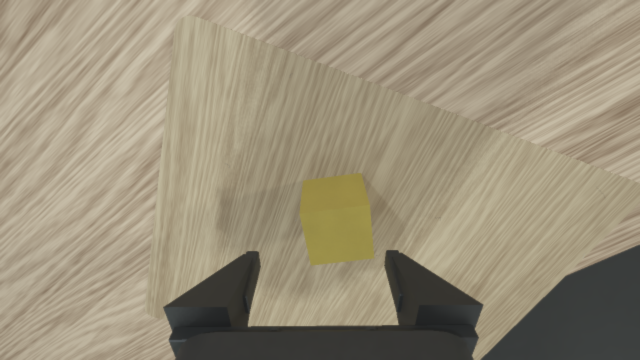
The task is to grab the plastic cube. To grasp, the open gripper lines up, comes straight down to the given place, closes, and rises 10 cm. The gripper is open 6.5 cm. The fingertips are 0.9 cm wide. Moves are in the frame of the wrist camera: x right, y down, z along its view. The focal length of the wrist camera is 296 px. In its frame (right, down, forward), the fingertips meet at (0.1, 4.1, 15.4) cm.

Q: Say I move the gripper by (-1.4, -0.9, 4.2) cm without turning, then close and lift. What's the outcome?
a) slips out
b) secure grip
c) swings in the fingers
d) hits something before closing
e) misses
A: d
